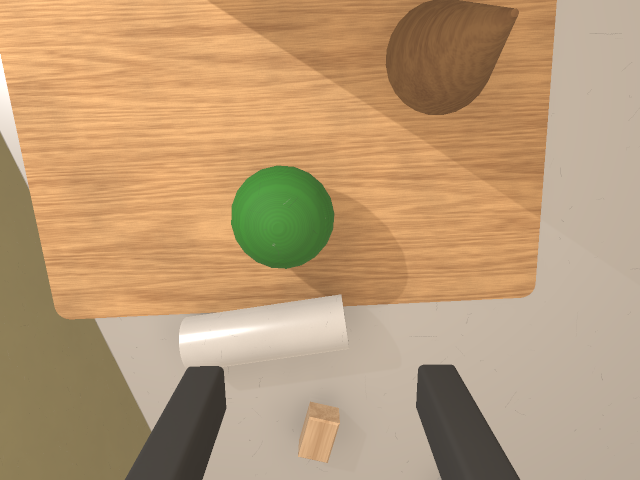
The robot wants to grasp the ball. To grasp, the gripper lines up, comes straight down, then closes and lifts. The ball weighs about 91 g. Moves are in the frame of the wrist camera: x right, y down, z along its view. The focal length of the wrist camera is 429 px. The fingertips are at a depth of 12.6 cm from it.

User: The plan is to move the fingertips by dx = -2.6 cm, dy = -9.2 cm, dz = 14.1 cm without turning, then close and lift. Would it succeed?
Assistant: No.
